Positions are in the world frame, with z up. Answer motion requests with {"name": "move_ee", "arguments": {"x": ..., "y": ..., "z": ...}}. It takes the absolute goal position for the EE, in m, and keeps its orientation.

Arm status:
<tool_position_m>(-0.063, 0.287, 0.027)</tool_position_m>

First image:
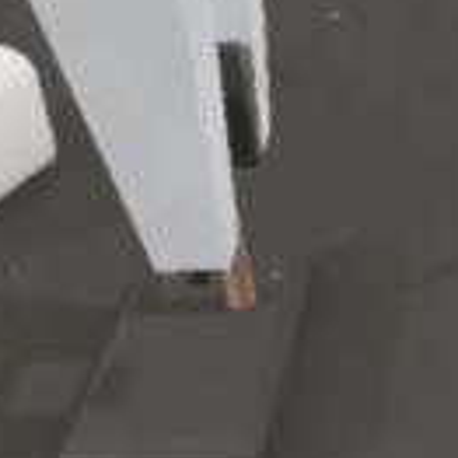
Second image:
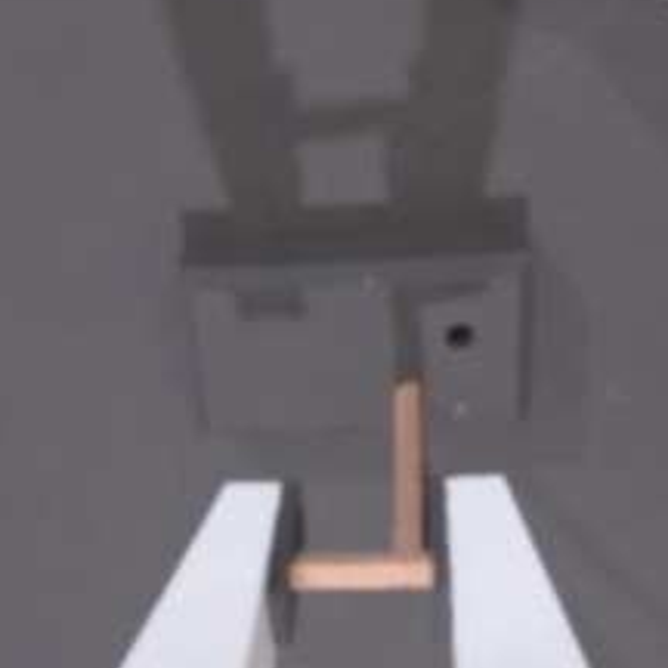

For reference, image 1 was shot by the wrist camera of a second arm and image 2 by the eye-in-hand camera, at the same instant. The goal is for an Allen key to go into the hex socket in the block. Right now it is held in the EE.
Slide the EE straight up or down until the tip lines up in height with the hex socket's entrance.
{"name": "move_ee", "arguments": {"x": -0.063, "y": 0.287, "z": 0.027}}
